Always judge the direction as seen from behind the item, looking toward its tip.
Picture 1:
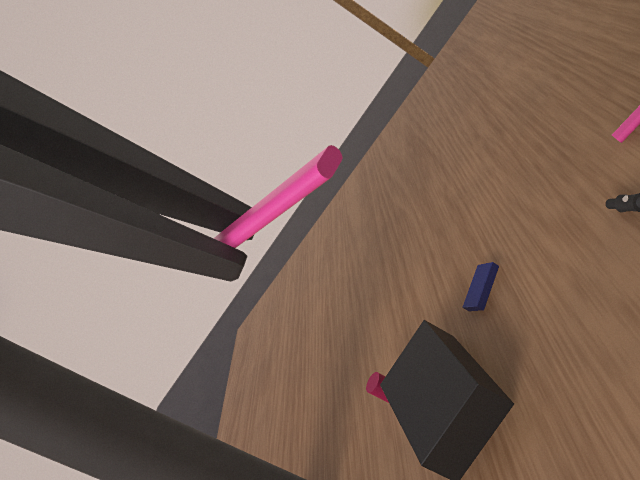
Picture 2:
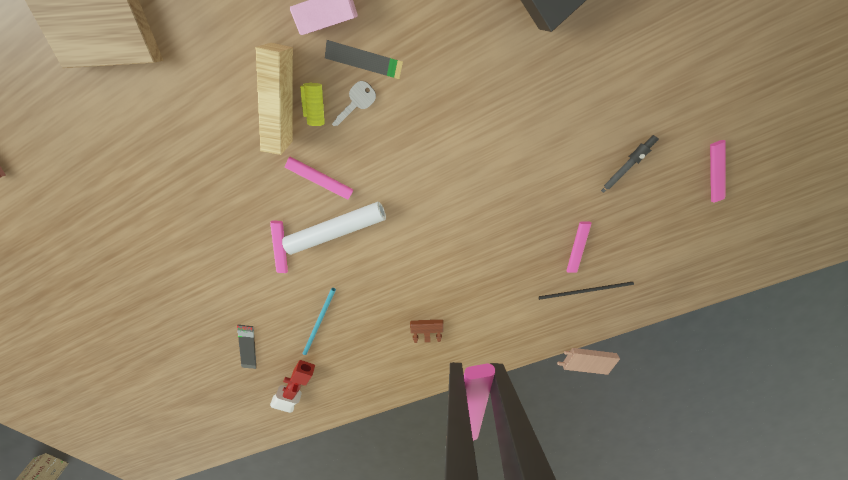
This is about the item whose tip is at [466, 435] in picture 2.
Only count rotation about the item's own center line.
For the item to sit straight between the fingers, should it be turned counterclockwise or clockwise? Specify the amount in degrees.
12° clockwise
